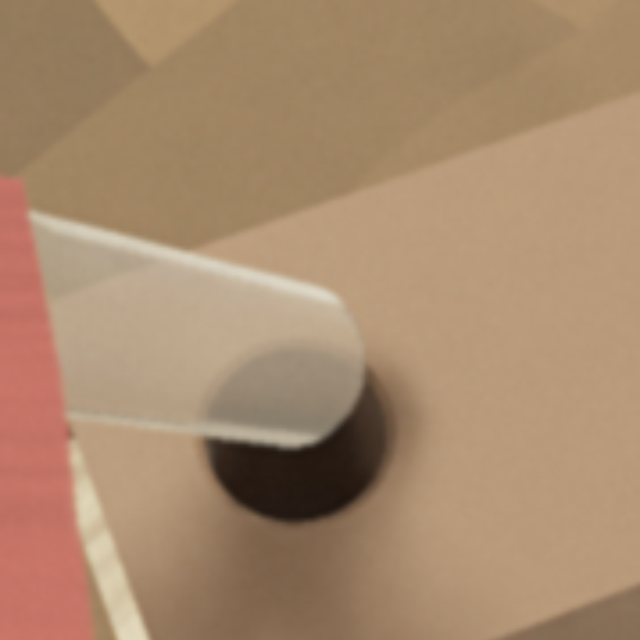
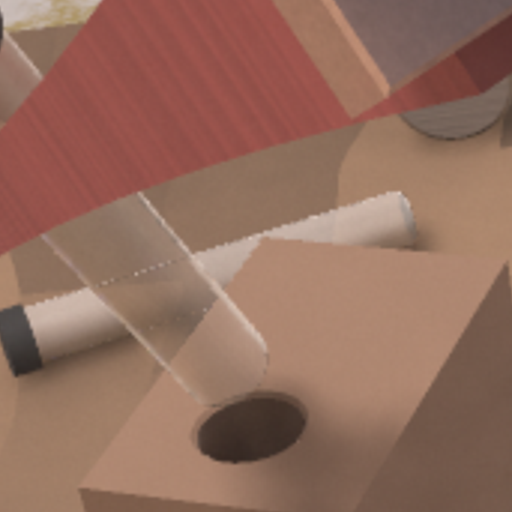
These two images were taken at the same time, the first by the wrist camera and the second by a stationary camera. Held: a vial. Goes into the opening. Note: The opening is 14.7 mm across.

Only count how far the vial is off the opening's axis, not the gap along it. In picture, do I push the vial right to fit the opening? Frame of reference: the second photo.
Yes

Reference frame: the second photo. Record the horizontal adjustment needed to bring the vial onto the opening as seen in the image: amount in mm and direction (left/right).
1.1 mm right

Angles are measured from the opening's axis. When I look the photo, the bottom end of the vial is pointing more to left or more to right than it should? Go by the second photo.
right

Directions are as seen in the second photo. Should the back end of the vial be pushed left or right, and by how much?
Right, 15°

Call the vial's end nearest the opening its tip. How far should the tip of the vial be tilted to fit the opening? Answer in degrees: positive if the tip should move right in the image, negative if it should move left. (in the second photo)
-15°

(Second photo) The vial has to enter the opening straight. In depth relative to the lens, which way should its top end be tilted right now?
Away from the lens

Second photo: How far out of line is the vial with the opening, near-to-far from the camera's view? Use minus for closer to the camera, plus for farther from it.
+2.4 mm
